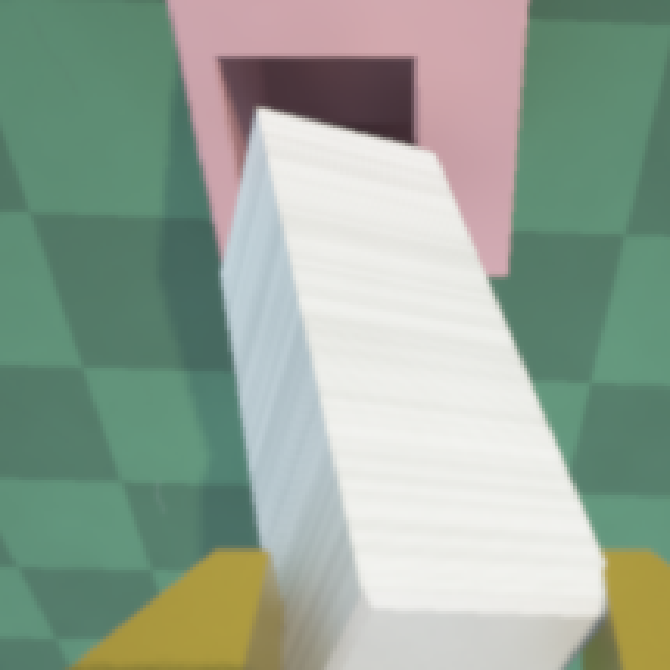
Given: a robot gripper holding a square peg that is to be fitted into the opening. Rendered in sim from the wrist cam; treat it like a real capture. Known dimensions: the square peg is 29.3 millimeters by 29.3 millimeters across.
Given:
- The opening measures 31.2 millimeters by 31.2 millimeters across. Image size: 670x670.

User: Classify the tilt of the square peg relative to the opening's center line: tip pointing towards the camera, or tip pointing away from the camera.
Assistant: Away

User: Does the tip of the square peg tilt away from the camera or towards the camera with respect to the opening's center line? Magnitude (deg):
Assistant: Away, 3°

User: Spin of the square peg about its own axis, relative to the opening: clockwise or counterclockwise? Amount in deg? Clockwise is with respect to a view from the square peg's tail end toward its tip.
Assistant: Clockwise, 21°

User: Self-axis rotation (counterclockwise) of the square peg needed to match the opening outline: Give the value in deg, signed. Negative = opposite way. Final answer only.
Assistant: +21

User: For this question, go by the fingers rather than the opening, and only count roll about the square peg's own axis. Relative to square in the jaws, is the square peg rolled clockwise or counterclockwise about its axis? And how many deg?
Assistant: Clockwise, 21°

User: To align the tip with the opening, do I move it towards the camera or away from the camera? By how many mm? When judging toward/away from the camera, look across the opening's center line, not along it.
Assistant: Towards, 4.1 mm
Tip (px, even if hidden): (323, 210)
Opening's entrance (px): (324, 154)
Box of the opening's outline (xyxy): [217, 60, 416, 234]
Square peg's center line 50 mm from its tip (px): (377, 412)
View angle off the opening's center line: 30°
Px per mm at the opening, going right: 5.9
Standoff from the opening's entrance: 10.1 mm
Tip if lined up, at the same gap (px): (320, 187)
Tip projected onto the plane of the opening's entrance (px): (327, 177)
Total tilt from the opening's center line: 13°
